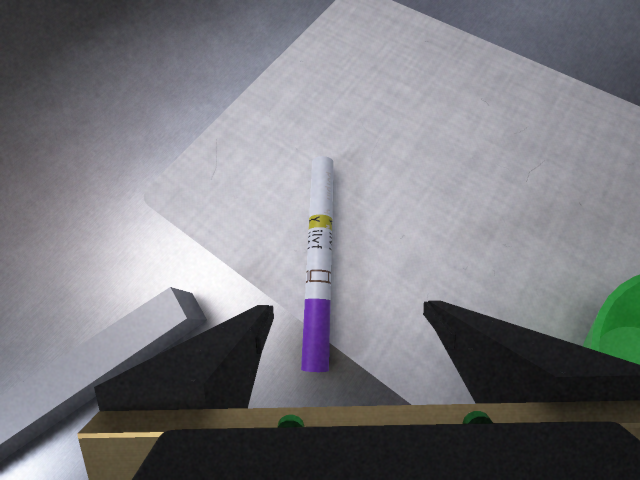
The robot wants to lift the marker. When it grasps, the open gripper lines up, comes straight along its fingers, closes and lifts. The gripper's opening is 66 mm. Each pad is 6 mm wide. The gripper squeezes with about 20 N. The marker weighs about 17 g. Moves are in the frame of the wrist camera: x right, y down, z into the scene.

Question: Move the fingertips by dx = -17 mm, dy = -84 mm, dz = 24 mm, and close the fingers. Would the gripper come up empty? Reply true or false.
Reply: true

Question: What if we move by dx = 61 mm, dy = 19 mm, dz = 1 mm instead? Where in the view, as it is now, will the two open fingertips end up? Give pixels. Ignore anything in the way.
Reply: (409, 354) and (559, 351)

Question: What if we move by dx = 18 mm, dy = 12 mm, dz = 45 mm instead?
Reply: (316, 311) and (424, 308)

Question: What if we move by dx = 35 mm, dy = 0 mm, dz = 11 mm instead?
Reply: (350, 305) and (487, 302)

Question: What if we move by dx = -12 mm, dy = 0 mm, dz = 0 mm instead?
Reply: (246, 311) and (395, 307)
